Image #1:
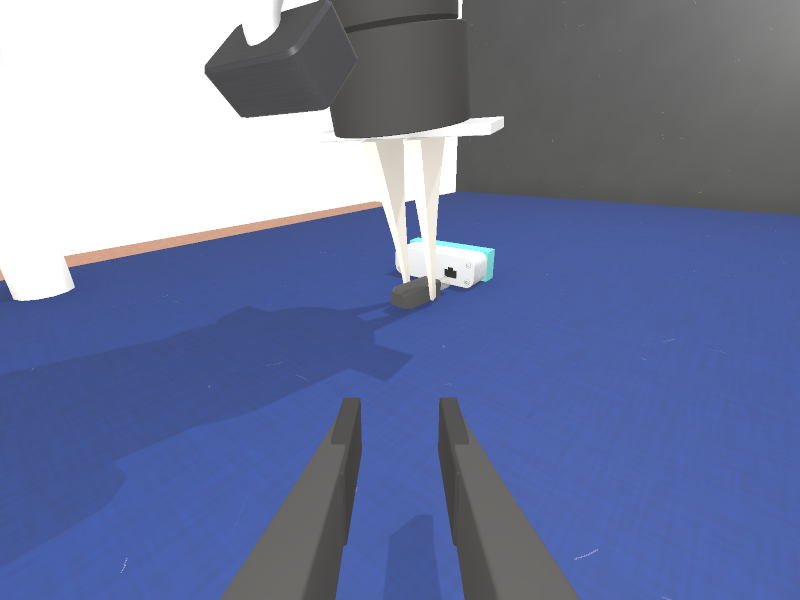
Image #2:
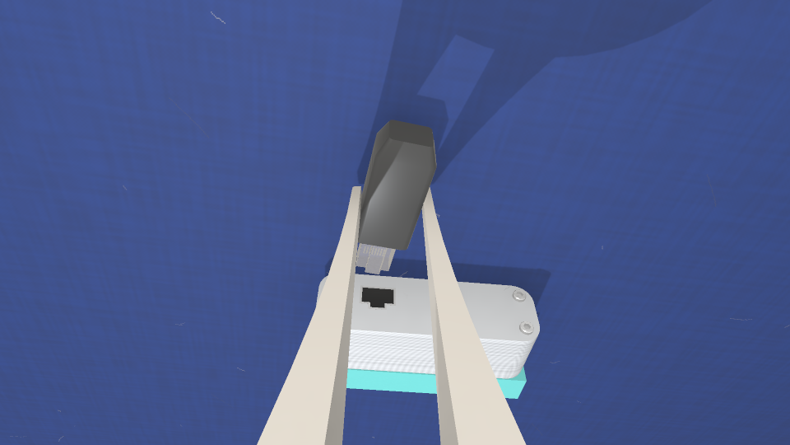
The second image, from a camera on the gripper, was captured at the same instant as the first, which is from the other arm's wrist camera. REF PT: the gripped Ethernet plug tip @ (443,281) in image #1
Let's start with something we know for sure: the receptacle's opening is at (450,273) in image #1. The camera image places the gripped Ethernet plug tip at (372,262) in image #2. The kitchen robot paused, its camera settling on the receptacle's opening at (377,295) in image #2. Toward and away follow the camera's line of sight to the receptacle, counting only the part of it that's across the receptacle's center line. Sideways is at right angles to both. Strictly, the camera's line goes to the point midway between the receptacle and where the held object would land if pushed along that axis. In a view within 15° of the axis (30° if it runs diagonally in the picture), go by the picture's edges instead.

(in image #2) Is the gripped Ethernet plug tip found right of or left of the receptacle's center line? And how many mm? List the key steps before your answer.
Tip at (372,262), receptacle at (377,295)
Gap along the axis ≈ 16.1 mm
Pushed straight in, it lands at (369,291)
Its miss has a component of 9.0 px left
Scale that way ≈ 2.66 px/mm
Offset = 9.0 / 2.66 = 3.4 mm
So: left, 3.4 mm
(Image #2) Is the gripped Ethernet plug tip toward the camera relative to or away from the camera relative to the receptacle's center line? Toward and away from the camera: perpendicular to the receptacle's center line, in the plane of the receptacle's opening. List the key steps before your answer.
Image #2: tip at (372,262), receptacle at (377,295)
Image #1: tip at (443,281), receptacle at (450,273)
Let g be the gap along the axis, d the offset away from image #2's camera, and s the offset to the right in image #2
s ≈ -3.4 mm
In image #2 it looks 11.4 mm out along the axis: 0.64 g + 0.77 d + 0.01 s = 11.4
In image #1 it looks 3.2 mm across the axis (down is positive): 0.79 d - 0.61 s = 3.2
Solving: g = 16.2 mm, d = 1.4 mm
So: away
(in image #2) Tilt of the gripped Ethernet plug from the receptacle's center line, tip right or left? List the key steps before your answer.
Tip at (372,262)
50 mm back along its center line: (406,148)
If it were straight, that would be at (385,144)
The difference has a component of 21.7 px right
At about 3.42 px/mm, that's 21.7 / 3.42 = 6.3 mm
Its back end leans asin(6.3 / 50) = 7° that way, so its tip points left
So: left
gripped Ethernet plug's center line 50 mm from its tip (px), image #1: (402,298)
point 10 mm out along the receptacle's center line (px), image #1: (444,276)
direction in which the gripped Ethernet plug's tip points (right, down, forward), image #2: [-0.22, 0.72, 0.66]
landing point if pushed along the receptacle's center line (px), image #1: (453,276)
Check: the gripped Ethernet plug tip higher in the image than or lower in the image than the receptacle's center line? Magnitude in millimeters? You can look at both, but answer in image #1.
lower, 3.2 mm
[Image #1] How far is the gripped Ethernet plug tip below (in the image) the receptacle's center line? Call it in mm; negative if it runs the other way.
3.2
